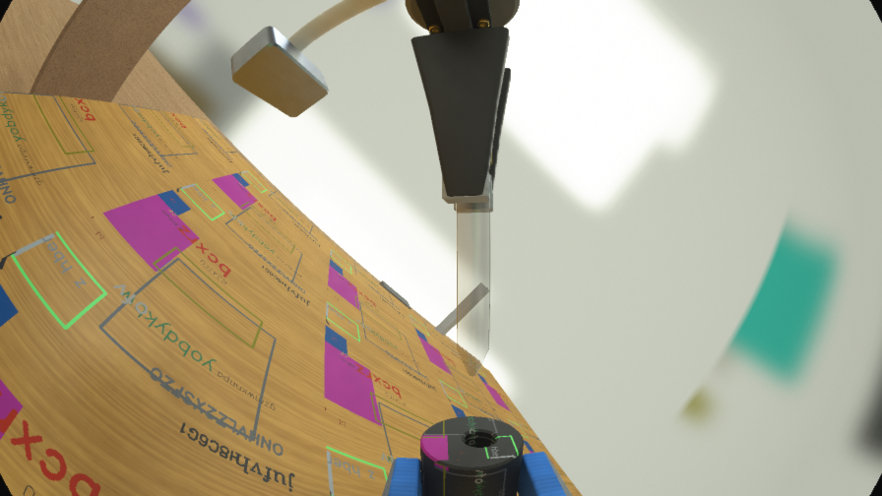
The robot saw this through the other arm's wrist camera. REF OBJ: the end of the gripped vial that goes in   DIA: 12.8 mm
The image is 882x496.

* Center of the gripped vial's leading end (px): (472, 374)
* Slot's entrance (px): (479, 437)
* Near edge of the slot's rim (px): (479, 446)
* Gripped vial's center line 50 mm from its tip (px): (473, 249)
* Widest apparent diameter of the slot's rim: 32 px
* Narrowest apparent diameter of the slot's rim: 16 px
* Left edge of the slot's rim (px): (463, 437)
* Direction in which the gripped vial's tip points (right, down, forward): [0.01, 1.00, 0.01]
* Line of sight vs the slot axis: 58°
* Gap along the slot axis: 28.6 mm
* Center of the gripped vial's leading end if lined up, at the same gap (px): (482, 377)
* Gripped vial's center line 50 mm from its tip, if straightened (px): (473, 249)
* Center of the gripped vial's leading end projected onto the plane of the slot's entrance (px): (470, 434)
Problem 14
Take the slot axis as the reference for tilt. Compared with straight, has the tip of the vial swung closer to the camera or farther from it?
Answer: farther
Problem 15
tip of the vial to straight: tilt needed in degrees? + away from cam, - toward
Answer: -3°
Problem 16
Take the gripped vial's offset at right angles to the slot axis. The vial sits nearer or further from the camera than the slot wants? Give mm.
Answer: Further, 3.1 mm.
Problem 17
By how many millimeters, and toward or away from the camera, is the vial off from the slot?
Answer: 3.1 mm away from the camera.
